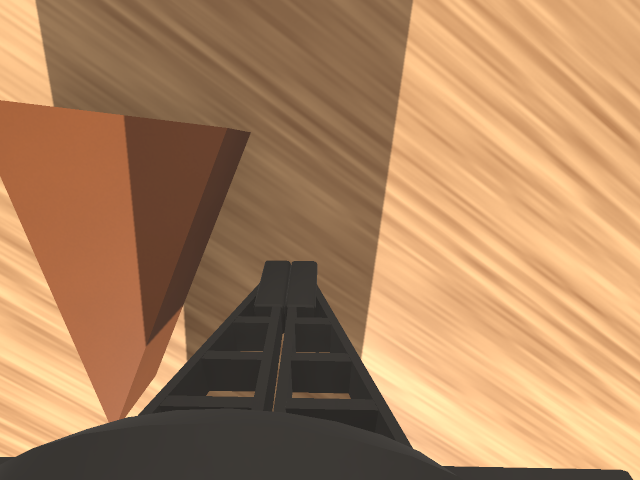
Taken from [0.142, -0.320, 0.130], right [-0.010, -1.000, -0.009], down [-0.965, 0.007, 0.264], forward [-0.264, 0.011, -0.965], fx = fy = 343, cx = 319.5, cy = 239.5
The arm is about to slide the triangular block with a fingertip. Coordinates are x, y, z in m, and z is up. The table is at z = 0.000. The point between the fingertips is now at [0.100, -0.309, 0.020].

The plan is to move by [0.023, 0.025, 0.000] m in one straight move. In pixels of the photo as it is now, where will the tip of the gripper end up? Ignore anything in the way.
[212, 209]

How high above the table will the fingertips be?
0.020 m

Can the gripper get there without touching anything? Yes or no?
No
